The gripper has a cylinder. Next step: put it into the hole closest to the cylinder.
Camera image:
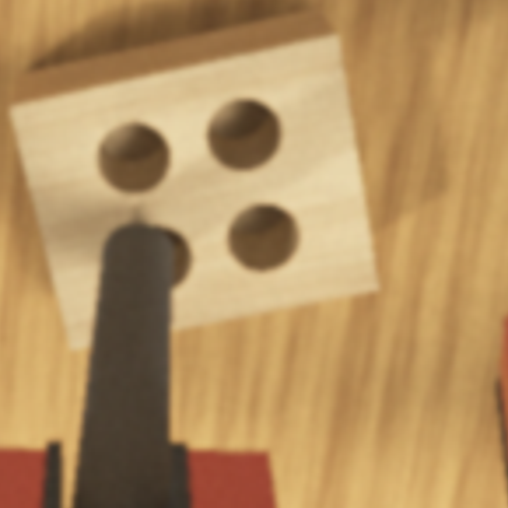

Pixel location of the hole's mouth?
[156, 259]
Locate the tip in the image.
[137, 254]
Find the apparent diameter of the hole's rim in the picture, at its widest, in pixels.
74
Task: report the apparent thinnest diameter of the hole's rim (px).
68
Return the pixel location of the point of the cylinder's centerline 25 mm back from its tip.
[132, 329]
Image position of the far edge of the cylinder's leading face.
[139, 287]
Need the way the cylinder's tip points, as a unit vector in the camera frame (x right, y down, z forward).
[0.08, -0.45, 0.89]
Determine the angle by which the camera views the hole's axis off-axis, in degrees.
21
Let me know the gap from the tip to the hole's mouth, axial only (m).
0.0074
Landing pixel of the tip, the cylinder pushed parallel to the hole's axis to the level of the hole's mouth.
[136, 238]
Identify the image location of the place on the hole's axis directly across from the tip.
[157, 276]
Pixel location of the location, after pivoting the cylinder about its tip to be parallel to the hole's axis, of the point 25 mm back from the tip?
[139, 318]
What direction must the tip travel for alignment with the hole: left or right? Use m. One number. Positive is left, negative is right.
-0.0031
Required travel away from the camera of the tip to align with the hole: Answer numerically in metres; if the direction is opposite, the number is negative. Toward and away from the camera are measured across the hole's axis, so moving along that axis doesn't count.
0.0039
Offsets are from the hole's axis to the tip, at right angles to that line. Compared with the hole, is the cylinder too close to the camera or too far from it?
Too close
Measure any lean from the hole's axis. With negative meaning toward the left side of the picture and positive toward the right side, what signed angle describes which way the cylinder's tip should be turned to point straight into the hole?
-3°
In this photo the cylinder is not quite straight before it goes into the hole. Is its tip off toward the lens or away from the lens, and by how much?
Toward the lens, 4°
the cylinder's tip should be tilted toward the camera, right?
no
